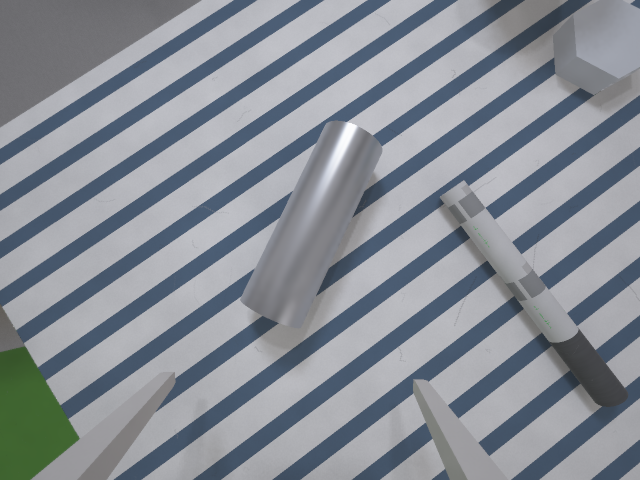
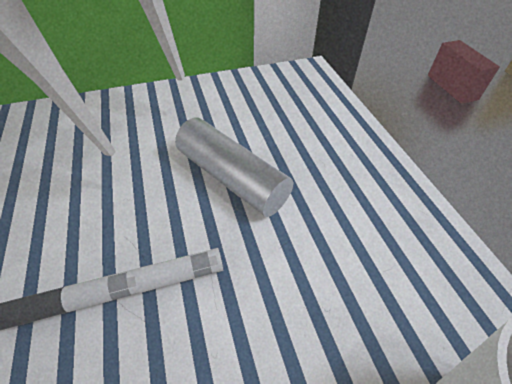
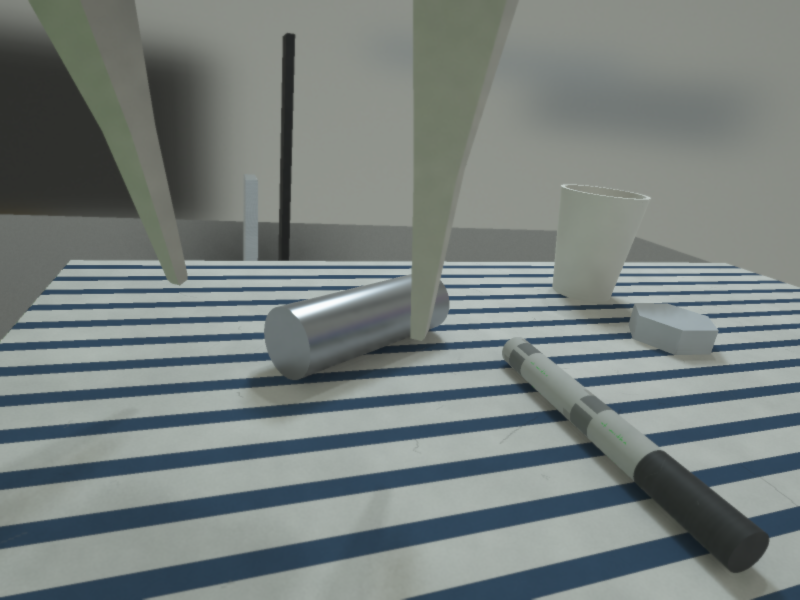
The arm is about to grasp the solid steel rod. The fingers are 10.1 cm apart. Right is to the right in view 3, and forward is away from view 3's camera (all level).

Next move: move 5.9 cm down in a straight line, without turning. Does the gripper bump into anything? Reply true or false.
true
